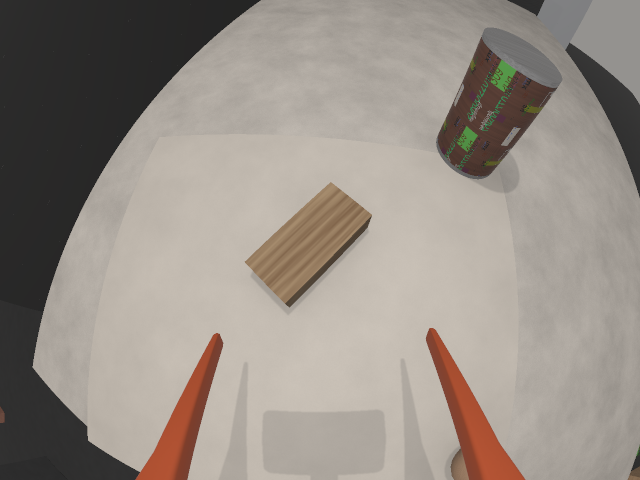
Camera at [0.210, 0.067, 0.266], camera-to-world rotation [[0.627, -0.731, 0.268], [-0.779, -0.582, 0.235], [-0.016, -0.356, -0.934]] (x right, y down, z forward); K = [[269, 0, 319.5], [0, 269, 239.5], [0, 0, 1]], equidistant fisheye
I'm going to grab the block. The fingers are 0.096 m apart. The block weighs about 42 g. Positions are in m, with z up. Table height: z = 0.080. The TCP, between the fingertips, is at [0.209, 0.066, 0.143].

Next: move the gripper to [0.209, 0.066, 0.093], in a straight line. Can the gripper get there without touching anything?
Yes.
